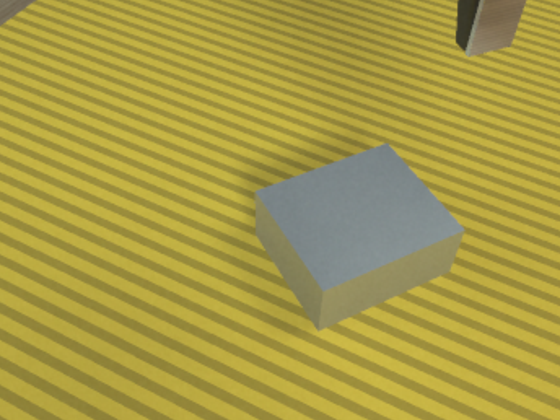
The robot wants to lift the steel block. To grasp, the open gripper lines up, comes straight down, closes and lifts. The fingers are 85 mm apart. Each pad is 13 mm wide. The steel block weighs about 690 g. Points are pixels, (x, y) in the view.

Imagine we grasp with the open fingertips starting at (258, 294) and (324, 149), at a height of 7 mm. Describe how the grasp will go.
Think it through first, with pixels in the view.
Way in: clear.
The fingers overlap it by 19 mm from their tips.
They meet a corner or a slope.
That's too steep for friction to hold.
Answer: It slips out as the fingers close.
